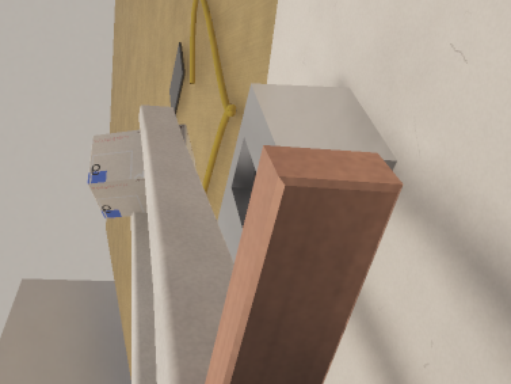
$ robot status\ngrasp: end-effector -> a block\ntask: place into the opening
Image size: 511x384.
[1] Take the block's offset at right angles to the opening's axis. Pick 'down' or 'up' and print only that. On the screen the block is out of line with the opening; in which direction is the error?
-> up

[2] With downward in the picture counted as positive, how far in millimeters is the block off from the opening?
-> -4.5 mm

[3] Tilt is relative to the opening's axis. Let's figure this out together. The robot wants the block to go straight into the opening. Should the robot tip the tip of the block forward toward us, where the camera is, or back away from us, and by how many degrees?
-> Back away from us, 17 degrees.

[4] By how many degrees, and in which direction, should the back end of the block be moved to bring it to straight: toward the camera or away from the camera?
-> 17°, toward the camera

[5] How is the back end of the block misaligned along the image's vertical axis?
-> Tilted down
